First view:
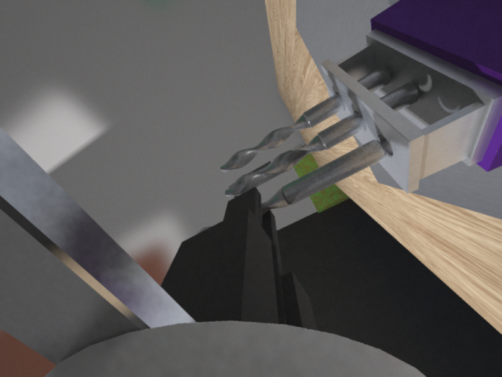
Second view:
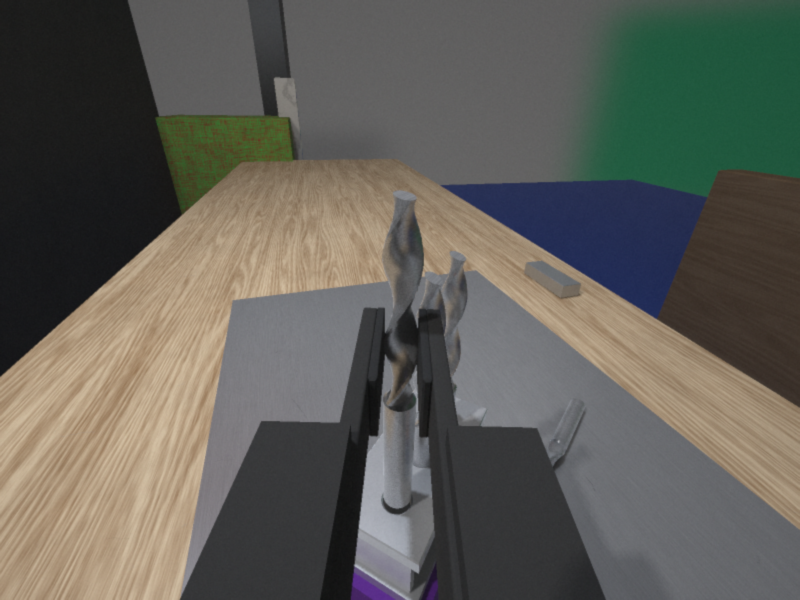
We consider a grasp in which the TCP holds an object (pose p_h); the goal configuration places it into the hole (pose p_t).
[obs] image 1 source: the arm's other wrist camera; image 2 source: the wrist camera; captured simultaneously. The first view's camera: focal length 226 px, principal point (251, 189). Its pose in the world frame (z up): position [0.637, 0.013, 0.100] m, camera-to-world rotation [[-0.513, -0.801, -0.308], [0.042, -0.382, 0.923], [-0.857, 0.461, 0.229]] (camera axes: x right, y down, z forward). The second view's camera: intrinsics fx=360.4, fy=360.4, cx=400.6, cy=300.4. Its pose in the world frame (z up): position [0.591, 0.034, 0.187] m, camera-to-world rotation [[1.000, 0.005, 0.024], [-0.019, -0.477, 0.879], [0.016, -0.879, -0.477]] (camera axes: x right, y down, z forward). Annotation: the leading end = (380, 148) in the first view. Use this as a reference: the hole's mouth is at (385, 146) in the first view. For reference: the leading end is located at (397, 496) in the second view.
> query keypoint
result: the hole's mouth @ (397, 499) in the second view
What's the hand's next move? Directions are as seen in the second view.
It's lined up and straight, so guide it straight in.
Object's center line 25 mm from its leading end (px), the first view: (326, 175)
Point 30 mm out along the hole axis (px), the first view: (320, 178)
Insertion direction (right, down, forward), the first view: [0.86, -0.46, -0.23]
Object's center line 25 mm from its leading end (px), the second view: (398, 447)
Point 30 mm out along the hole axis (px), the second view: (398, 440)
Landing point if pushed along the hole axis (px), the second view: (397, 499)
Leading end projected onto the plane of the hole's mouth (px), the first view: (385, 145)
